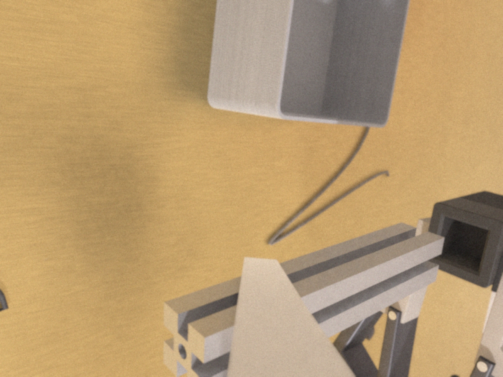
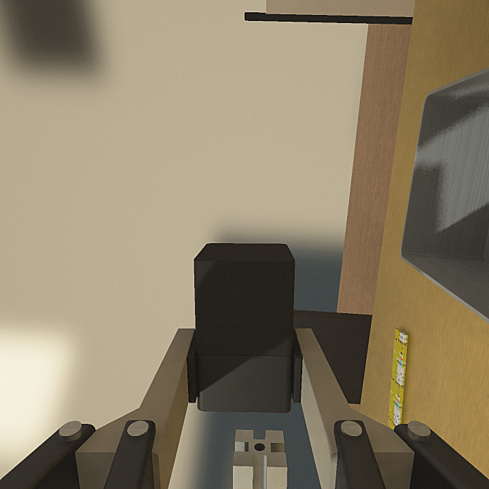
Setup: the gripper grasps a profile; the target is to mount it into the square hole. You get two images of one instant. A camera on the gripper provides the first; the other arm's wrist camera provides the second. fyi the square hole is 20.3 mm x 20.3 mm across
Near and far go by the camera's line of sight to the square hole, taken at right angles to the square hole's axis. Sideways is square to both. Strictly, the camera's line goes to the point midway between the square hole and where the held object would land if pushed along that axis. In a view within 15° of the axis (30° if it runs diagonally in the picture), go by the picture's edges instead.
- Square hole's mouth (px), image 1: [459, 244]
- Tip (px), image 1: [418, 251]
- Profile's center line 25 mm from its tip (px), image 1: [385, 265]
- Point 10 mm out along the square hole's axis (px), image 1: [449, 248]
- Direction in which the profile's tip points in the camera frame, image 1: [0.77, -0.14, 0.63]
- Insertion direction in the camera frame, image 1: [0.76, -0.10, 0.64]
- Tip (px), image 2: [259, 447]
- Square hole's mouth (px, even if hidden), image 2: [245, 385]
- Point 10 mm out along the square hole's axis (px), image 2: [245, 408]
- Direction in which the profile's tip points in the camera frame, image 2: [0.00, -0.99, -0.14]
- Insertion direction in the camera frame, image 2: [0.00, -0.98, -0.18]
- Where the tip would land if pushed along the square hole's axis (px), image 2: [260, 386]
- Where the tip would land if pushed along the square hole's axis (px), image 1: [447, 240]
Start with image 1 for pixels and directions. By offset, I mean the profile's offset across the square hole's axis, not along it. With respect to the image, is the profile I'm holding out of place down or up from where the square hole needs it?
up
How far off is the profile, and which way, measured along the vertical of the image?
3.6 mm toward the top
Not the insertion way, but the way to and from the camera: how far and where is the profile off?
4.6 mm too far from the camera
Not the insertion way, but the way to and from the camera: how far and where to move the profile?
4.6 mm closer to the camera
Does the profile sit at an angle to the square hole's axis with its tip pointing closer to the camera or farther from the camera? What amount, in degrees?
1.4° closer
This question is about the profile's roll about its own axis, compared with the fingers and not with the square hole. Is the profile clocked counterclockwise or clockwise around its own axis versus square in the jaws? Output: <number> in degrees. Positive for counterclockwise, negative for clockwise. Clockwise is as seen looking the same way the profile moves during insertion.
0.0
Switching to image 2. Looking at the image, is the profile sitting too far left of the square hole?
No
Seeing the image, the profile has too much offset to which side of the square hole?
The right
